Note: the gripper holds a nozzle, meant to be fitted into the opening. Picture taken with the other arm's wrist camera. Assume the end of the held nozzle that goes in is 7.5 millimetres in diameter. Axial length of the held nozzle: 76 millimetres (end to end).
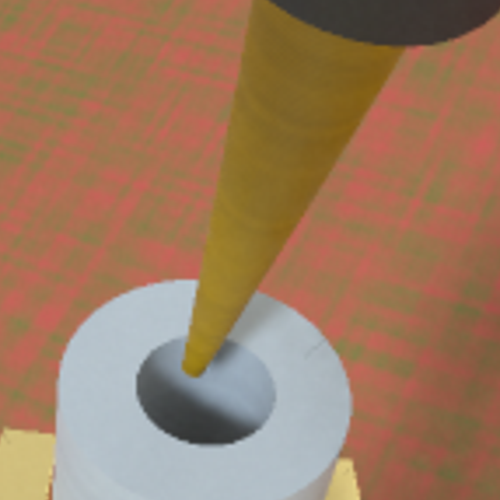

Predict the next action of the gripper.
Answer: Tilt the nozzle's back end 5.5 degrees to the left and 12.3 degrees further from the camera, pivoting on its tip. Move the nozzle 1 mm to the right and 1 mm nearer to the camera. Then guide it straight in.
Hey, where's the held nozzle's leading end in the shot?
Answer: [193, 366]
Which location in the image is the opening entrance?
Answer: [206, 388]
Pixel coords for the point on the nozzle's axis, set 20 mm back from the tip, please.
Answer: [260, 199]
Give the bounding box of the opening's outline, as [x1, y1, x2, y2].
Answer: [135, 335, 275, 445]
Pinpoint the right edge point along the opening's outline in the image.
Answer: [275, 400]
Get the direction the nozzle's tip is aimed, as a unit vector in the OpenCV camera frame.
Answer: [-0.17, 0.65, 0.74]
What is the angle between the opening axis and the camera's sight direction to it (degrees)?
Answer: 37.6
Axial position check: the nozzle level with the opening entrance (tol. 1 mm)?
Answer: yes
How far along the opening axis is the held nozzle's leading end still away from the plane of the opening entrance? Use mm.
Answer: 1 mm
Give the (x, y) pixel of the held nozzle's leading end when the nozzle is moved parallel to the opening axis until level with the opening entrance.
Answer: [192, 372]
